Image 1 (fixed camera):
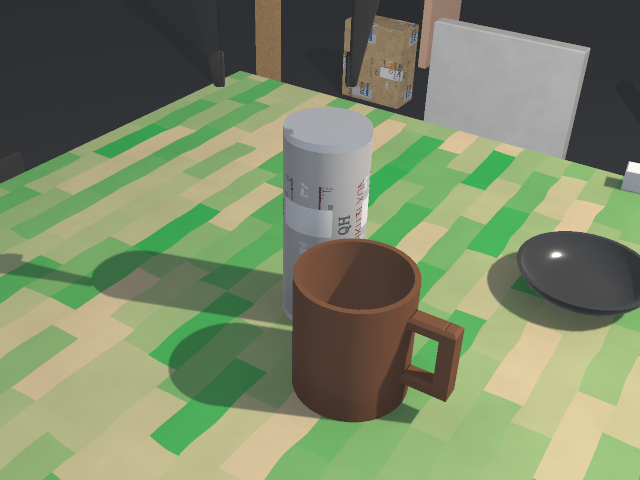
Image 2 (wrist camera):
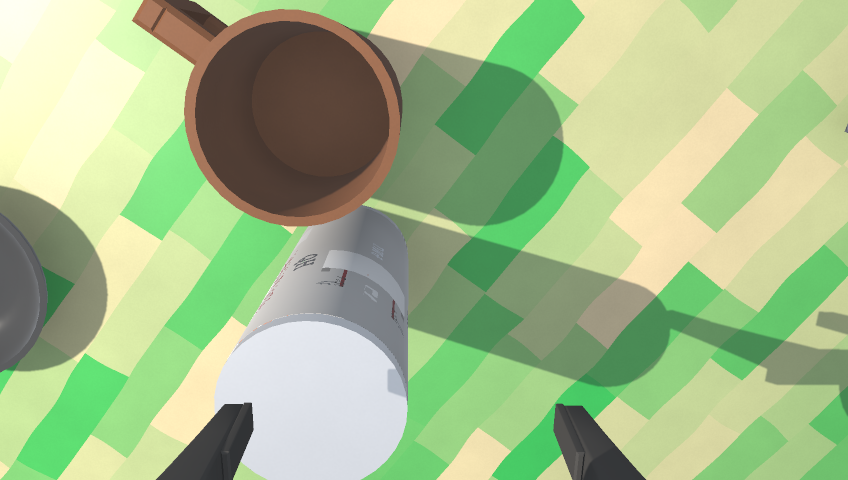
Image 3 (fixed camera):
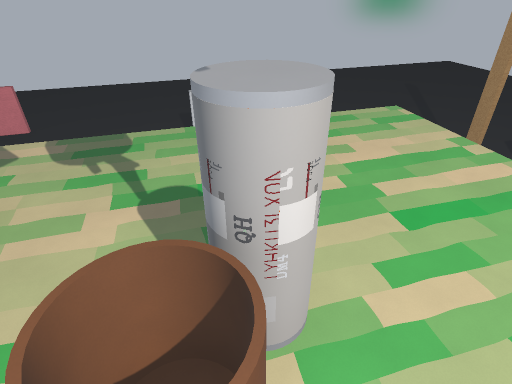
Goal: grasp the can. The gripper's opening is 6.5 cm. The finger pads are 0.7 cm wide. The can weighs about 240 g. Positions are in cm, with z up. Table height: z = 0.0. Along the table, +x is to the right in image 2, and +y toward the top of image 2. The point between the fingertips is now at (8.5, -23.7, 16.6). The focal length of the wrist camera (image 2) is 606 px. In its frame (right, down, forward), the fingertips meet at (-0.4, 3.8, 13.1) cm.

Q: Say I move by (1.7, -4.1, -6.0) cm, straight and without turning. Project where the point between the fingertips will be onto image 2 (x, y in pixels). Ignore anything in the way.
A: (458, 421)

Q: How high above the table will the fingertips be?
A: 10.7 cm

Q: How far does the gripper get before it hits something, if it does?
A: About 4.2 cm
